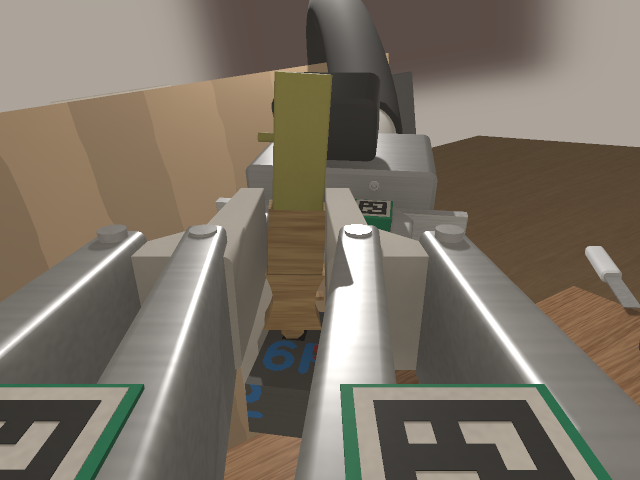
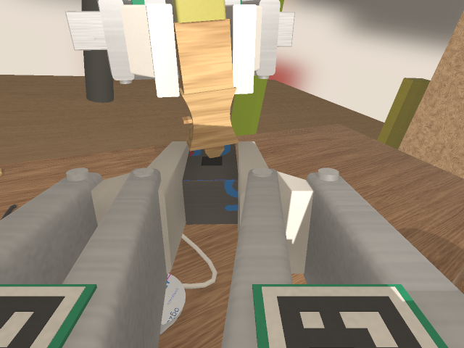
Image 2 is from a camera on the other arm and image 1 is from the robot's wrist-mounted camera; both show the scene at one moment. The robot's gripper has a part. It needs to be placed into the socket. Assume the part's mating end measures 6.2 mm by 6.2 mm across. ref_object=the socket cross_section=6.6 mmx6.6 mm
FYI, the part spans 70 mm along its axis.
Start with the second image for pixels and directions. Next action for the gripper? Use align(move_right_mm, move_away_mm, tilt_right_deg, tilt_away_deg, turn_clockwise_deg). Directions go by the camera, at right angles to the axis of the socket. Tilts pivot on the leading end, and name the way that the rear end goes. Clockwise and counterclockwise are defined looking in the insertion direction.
align(-0.6, -2.2, 4, 0, 14)

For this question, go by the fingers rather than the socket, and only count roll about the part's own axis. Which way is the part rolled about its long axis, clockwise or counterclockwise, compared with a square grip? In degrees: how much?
Counterclockwise, 5 degrees

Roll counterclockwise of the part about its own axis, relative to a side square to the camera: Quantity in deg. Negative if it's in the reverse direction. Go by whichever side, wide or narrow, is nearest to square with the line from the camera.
10
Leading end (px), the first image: (292, 334)
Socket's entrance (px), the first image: (295, 333)
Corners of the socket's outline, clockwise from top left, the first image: (286, 325), (308, 327), (304, 341), (281, 338)
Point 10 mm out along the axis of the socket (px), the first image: (294, 304)
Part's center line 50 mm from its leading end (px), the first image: (299, 163)
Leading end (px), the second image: (213, 155)
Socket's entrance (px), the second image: (212, 160)
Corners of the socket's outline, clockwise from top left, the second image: (202, 156), (222, 156), (222, 165), (201, 165)
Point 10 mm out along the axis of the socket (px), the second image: (211, 132)
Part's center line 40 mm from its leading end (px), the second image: (199, 18)
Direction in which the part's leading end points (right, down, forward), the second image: [0.06, 0.87, 0.50]
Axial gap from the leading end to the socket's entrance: 0.9 mm
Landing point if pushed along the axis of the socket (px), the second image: (213, 157)
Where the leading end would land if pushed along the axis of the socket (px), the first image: (292, 337)

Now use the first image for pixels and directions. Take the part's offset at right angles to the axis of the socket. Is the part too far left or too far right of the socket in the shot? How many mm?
Left, 1.0 mm

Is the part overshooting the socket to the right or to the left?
left
